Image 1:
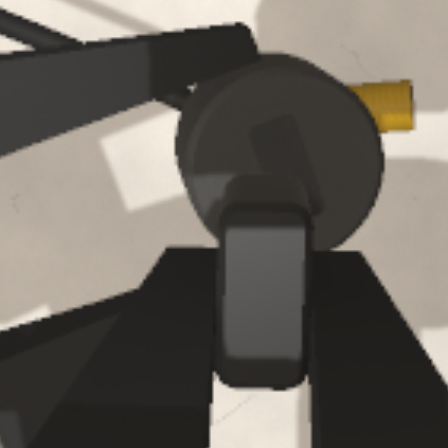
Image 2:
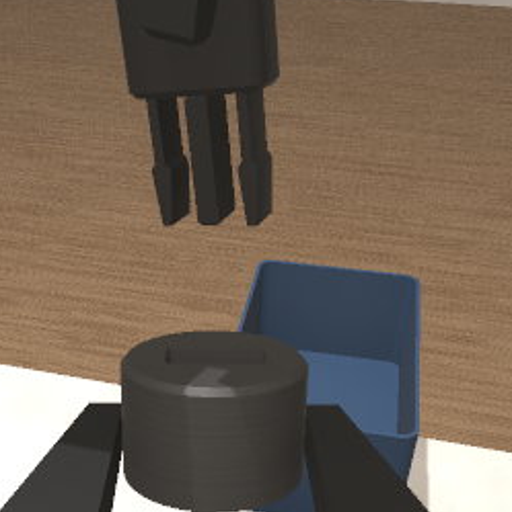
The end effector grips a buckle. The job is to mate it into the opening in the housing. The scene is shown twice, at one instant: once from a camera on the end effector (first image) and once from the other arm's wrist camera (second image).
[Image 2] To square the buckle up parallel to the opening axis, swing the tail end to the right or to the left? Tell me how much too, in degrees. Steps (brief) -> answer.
Leading end at (217, 218)
20 mm back along its center line: (204, 90)
If it were straight, that would be at (219, 88)
The difference has a component of 14.9 px to the left
At about 6.58 px/mm, that's 14.9 / 6.58 = 2.3 mm
Its tail end leans asin(2.3 / 20) = 7° that way, so its leading end points to the right
=> right, 7 degrees
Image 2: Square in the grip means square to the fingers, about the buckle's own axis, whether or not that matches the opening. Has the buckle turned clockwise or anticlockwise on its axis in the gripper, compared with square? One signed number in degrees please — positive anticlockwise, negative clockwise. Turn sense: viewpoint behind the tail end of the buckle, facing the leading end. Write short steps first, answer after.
Across its leading end, its midline runs from (172, 218) to (265, 218)
Square in the fingers, that would run from (172, 218) to (265, 218)
So it's rolled about 0°
=> 0
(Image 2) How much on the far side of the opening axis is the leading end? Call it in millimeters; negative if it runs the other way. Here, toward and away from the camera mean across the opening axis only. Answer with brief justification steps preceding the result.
Image 2: leading end at (217, 218), opening at (216, 356)
Image 1: leading end at (262, 227), opening at (287, 170)
Let g be the gap along the axis, d the offset away from image 2's camera, and s the offset to the right in image 2
s ≈ 0.0 mm
In image 2 it looks 22.3 mm out along the axis: 0.95 g + 0.33 d = 22.3
In image 1 it looks -8.2 mm across the axis (right is positive): 0.94 d - 0.33 s = -8.2
Solving: g = 26.5 mm, d = -8.7 mm
=> -8.7
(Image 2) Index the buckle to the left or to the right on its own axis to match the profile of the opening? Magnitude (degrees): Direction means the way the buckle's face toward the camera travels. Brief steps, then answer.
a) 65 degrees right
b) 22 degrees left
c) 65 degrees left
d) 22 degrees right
Across its leading end, its midline runs from (172, 218) to (265, 218)
Matched to the opening, that would run from (168, 224) to (267, 213)
So it's rolled about 22° to the left
=> d
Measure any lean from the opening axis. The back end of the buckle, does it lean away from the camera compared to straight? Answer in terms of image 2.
No
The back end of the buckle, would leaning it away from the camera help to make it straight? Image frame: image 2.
Yes
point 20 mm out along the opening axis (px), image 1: (309, 197)
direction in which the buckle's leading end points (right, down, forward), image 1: [0.00, -0.15, 0.99]
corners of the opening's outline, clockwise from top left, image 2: (166, 348), (265, 349), (268, 364), (164, 363)
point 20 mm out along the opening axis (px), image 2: (217, 248)
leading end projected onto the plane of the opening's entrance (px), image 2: (215, 372)
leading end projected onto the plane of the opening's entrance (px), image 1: (239, 188)
